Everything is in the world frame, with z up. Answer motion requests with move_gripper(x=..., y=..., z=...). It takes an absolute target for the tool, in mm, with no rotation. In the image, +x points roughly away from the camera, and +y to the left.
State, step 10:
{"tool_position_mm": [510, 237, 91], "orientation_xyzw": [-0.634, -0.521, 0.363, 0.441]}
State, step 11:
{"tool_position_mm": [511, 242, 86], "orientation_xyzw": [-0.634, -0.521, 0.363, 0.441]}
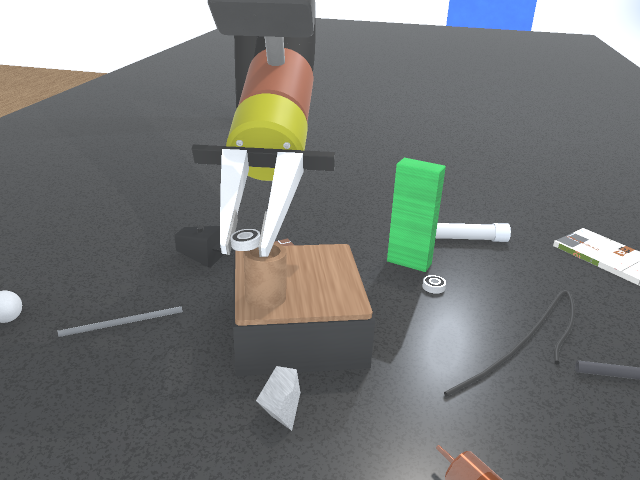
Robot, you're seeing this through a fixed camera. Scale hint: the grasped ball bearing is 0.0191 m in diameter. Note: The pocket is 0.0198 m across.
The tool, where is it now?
[511, 242, 86]
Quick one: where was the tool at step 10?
[510, 237, 91]
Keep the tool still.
move_gripper(x=511, y=242, z=86)
